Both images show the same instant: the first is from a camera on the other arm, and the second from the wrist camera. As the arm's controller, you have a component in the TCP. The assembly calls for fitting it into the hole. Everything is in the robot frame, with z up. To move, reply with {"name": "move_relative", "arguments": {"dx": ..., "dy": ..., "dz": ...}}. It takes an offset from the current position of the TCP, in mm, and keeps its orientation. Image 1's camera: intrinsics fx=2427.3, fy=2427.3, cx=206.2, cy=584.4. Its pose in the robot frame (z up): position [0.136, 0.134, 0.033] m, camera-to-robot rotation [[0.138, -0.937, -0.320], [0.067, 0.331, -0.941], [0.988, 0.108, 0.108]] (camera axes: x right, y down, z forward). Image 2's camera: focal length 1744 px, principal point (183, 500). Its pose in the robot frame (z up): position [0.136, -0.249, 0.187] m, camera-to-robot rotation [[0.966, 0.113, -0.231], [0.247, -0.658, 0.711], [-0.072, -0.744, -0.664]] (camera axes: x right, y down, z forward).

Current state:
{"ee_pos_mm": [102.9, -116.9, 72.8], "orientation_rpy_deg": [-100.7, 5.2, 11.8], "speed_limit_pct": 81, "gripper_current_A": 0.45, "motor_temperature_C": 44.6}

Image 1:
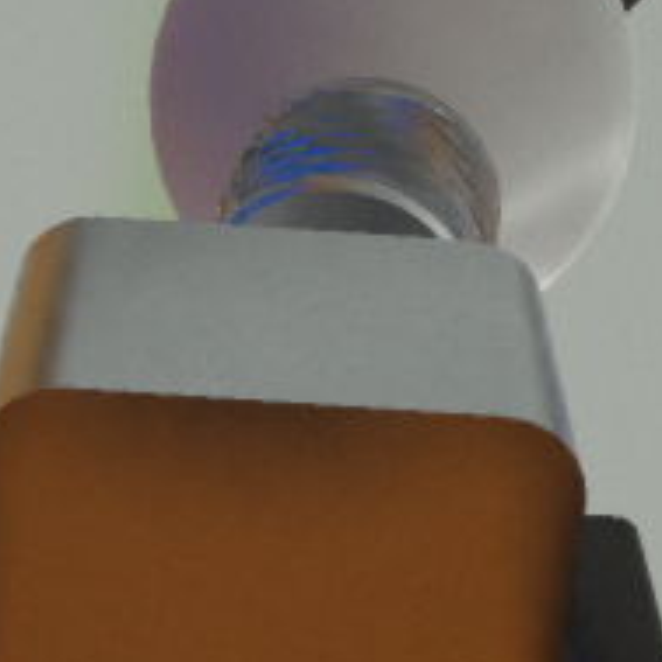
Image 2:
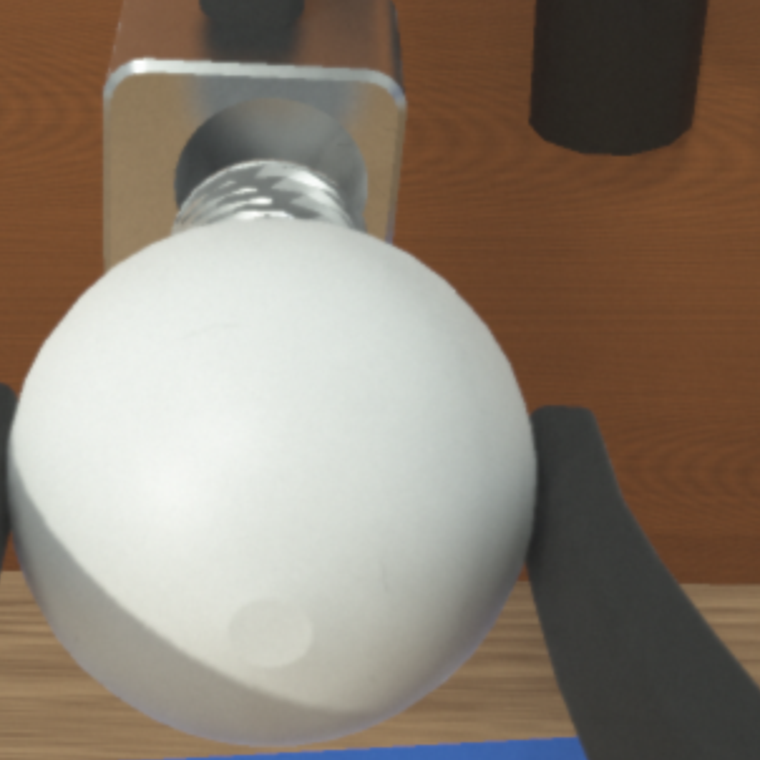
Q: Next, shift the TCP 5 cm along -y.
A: {"name": "move_relative", "arguments": {"dx": 0.0, "dy": -50.0, "dz": 0.0}}
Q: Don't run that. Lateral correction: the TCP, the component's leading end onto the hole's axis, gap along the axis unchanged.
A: {"name": "move_relative", "arguments": {"dx": -0.2, "dy": -0.3, "dz": -3.3}}
